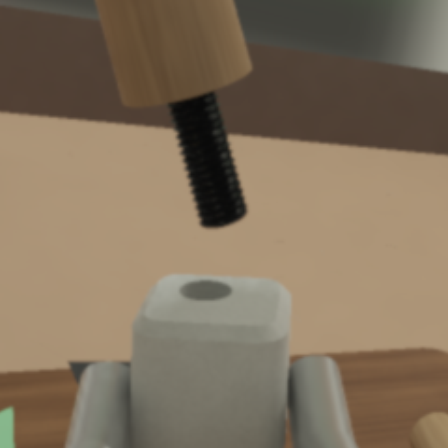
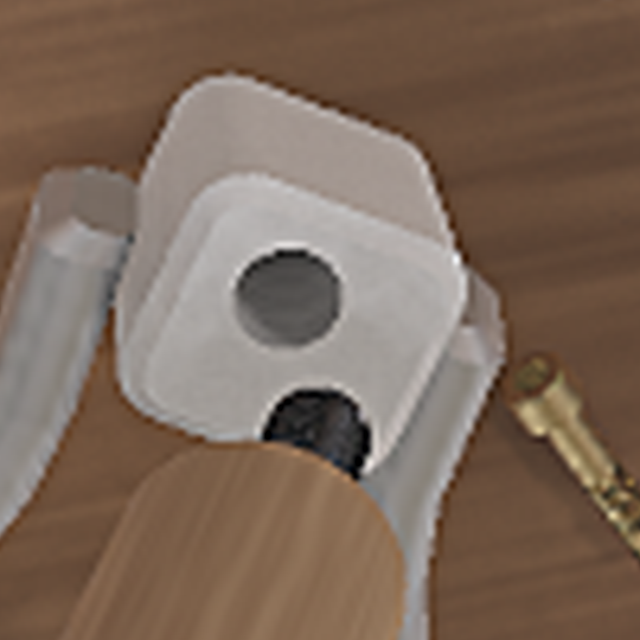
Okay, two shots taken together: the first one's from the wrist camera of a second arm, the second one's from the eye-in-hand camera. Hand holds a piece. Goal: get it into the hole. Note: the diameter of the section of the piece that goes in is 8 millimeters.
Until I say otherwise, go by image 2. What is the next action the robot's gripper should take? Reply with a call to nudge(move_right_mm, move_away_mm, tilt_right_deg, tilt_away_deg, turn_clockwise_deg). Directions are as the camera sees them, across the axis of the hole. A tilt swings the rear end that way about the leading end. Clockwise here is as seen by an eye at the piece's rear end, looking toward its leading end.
nudge(-0.3, -4.8, 16, 5, 0)

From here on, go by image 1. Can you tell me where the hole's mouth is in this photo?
(205, 290)

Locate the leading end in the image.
(224, 218)

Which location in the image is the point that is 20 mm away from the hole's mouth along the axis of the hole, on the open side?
(209, 167)

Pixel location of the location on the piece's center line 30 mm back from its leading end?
(173, 33)

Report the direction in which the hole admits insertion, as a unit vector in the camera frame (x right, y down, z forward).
[-0.03, 1.00, 0.07]

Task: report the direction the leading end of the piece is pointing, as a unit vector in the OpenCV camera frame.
[0.24, 0.96, 0.15]

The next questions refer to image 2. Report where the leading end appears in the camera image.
(320, 432)

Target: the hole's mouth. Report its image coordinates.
(287, 299)

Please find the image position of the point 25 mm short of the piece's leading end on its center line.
(250, 597)

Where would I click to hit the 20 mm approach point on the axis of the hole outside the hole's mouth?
(313, 420)

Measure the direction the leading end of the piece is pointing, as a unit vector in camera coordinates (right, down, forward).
[0.22, -0.32, 0.92]

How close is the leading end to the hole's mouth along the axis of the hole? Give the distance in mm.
13.0 mm

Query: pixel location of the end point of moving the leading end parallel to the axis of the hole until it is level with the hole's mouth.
(303, 353)

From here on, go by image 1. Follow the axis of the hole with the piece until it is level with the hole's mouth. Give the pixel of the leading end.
(221, 300)

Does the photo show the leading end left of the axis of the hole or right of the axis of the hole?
right

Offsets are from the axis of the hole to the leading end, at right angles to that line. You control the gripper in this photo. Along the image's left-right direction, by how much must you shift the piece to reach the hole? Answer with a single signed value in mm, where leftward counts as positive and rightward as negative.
+2.6 mm
